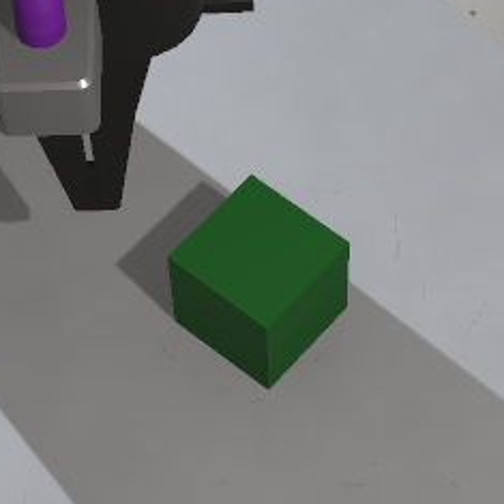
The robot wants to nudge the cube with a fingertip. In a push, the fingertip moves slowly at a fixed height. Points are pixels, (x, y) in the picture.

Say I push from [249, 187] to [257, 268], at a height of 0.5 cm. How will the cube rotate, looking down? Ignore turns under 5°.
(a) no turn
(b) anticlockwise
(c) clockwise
a
